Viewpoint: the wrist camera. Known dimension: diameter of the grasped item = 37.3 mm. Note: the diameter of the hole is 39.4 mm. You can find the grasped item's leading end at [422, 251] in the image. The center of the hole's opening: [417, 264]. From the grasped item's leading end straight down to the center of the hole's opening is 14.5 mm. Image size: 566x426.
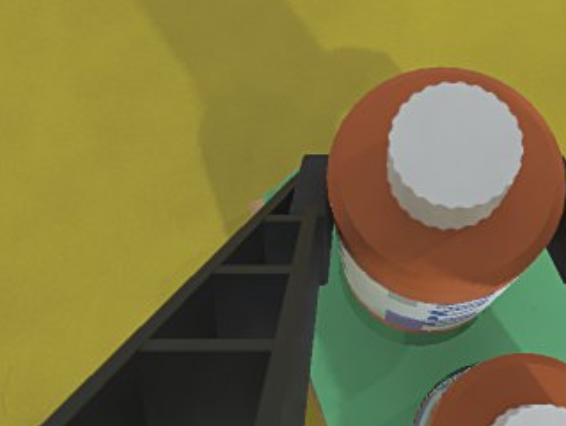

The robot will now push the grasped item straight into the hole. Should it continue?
Yes. It's lined up and straight, so push it straight in.
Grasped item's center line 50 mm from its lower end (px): [442, 188]
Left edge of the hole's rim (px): [338, 263]
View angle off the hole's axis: 11.9°
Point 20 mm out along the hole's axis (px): [423, 246]
